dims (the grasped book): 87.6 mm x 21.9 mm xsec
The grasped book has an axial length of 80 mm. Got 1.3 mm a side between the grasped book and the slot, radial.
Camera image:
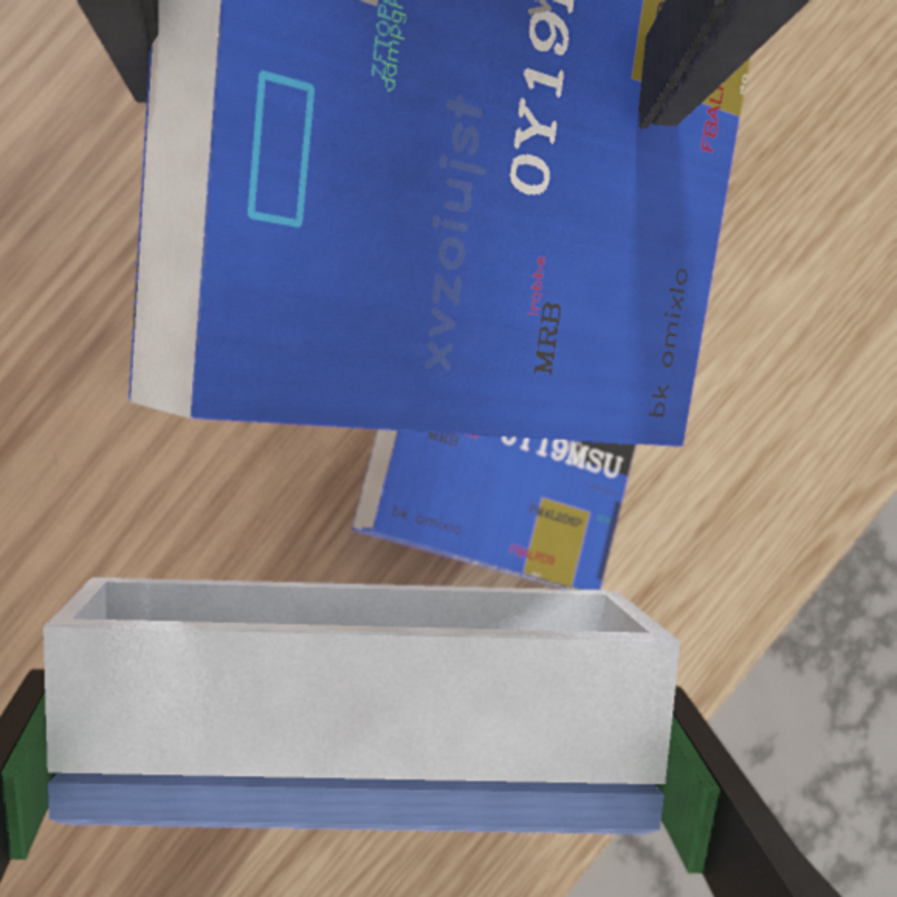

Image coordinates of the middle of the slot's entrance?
(360, 605)

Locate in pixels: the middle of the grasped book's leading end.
(433, 426)

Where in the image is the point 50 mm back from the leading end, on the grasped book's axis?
(476, 71)

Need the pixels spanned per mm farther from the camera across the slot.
1.5

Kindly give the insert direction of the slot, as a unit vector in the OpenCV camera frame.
[-0.03, 0.98, 0.20]

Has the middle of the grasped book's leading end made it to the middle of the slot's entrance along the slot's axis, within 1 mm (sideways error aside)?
no

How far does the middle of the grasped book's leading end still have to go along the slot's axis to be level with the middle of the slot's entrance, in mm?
31.2 mm

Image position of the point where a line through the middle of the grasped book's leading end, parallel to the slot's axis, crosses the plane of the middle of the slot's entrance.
(423, 626)

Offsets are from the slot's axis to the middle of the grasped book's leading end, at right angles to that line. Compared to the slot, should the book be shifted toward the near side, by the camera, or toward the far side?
Toward the far side, 10.8 mm.

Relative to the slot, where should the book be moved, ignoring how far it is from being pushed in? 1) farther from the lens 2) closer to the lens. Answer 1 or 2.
1

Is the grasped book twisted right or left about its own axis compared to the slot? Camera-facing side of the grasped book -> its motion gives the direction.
right

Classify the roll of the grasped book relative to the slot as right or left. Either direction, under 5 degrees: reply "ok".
right

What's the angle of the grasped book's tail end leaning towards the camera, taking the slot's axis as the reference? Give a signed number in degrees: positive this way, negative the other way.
0

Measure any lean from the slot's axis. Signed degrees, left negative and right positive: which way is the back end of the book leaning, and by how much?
+4°

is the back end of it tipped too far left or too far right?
right

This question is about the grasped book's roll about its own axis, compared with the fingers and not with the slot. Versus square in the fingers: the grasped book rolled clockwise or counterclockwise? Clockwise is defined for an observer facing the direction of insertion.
counterclockwise
